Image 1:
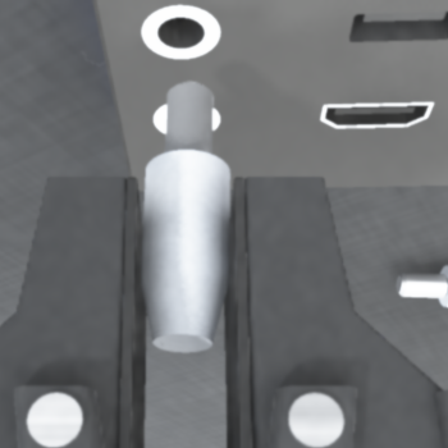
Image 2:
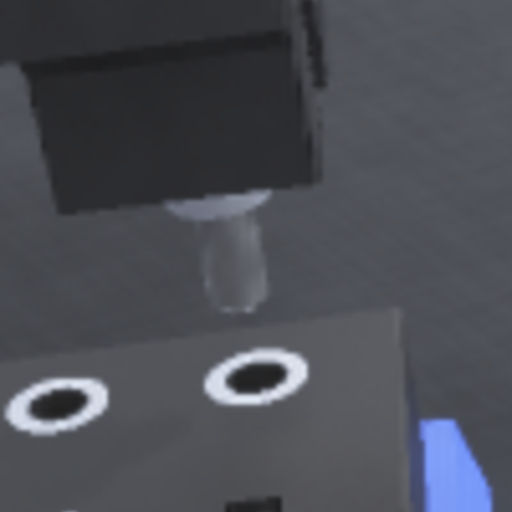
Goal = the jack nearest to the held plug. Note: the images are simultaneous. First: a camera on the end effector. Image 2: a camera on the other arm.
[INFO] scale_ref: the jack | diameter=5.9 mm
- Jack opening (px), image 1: [181, 33]
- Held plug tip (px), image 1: [190, 91]
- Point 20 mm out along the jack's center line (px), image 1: [180, 177]
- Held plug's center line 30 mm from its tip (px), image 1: [183, 331]
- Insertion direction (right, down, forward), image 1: [0.00, -0.94, 0.35]
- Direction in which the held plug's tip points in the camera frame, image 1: [0.03, -0.94, 0.35]
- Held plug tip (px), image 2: [240, 303]
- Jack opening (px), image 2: [256, 377]
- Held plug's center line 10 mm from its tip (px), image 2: [221, 204]
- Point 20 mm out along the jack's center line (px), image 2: [219, 185]
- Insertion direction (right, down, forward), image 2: [0.18, 0.89, 0.41]
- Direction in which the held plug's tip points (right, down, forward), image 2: [0.18, 0.91, 0.38]
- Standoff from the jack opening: 8.5 mm
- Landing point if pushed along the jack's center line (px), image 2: [256, 384]
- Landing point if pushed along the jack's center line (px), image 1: [190, 33]
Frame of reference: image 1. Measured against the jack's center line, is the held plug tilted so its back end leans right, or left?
Left
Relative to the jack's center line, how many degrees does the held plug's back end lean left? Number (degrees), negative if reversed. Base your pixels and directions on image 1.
2
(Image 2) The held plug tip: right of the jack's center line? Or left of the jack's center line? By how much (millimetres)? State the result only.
Left, 0.2 mm
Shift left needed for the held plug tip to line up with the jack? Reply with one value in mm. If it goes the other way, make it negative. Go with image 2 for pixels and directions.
-0.2
